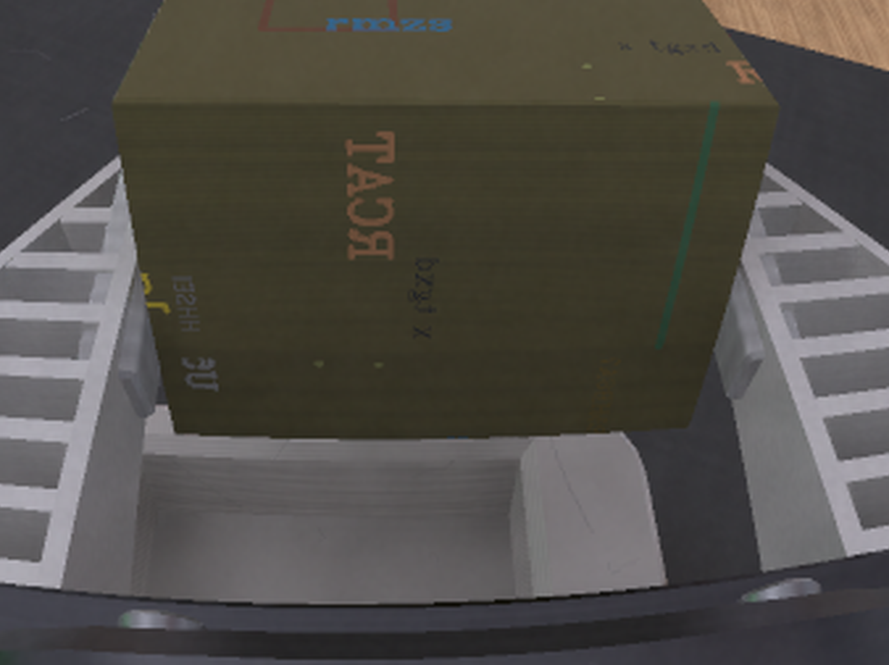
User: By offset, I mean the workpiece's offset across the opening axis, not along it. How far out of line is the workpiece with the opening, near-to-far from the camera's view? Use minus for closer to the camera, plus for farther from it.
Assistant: +6.2 mm
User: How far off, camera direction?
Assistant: 6.2 mm too far from the camera.
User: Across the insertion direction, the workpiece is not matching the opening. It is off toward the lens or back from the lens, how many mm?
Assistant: Back from the lens, 6.2 mm.
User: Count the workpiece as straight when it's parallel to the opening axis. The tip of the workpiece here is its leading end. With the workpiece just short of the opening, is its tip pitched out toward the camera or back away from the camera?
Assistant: Out toward the camera
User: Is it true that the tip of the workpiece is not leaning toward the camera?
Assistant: No
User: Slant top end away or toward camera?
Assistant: toward
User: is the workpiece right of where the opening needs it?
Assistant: yes
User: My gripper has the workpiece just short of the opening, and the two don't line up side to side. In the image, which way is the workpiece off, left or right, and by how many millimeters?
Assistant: Right, 13.5 mm
